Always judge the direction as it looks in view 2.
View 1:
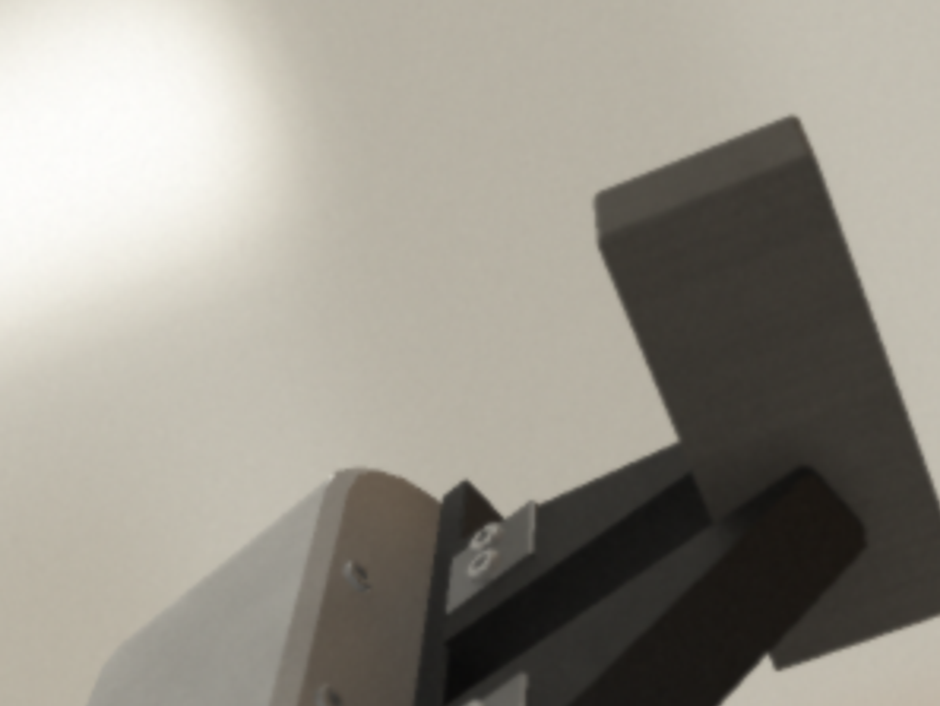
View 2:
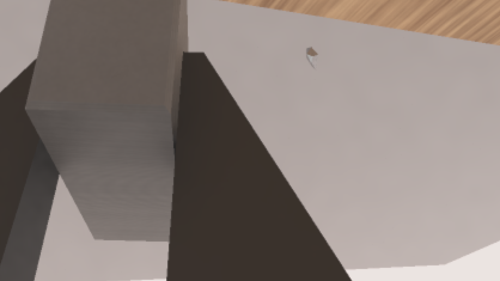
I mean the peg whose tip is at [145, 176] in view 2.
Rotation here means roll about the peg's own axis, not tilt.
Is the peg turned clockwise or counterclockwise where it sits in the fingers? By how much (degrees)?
Clockwise, 1.6°

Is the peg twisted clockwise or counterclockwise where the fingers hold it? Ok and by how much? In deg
Clockwise, 1.6°

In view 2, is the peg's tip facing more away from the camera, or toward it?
Away
